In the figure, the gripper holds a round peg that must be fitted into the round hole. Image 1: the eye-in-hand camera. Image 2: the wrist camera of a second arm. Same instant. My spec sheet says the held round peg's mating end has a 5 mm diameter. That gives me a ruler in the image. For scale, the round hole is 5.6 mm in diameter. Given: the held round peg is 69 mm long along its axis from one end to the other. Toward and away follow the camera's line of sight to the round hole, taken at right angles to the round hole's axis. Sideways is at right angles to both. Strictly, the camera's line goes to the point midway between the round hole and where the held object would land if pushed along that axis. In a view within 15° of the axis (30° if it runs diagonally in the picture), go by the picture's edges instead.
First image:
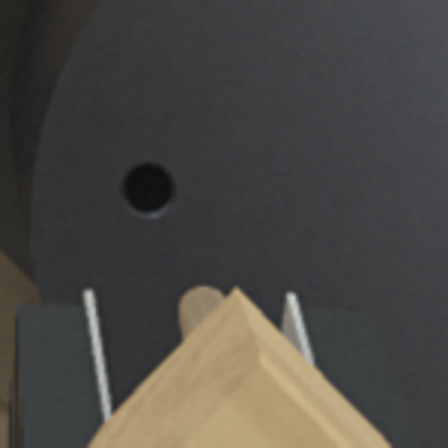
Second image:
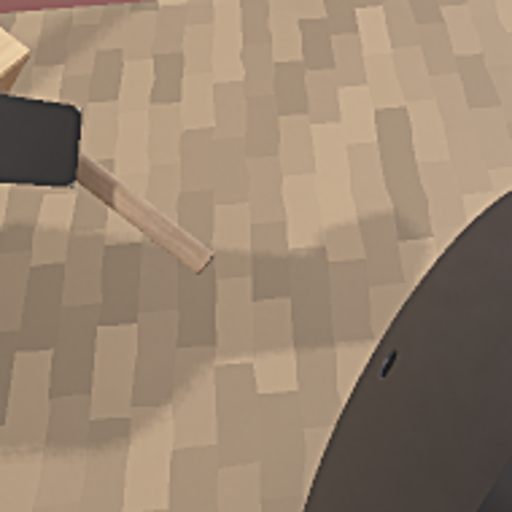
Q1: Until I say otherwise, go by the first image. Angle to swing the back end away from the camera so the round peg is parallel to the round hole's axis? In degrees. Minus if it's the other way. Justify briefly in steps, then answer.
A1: If it were straight, the round peg would be seen about 21° from end-on
It's seen about 11° from end-on
Its back end leans 21 - 11 = 10° toward the camera, so its tip points away from the camera
Answer: +10
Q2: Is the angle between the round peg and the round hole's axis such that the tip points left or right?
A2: Right
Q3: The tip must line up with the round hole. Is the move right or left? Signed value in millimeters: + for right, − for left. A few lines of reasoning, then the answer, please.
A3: Tip at [204, 313], round hole at [148, 190]
Gap along the axis ≈ 38.8 mm
Pushed straight in, it lands at [153, 192]
Its miss has a component of 3.3 px right
Scale that way ≈ 8.74 px/mm
Offset = 3.3 / 8.74 = 0.4 mm
Answer: -0.4
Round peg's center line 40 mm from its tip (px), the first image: [233, 418]
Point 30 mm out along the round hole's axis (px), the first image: [185, 279]
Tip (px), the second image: [207, 264]
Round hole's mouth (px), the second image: [387, 364]
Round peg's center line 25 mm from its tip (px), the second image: [95, 178]
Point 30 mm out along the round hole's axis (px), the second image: [249, 286]
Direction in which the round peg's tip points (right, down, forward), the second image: [0.78, 0.62, 0.13]
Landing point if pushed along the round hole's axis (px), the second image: [387, 365]
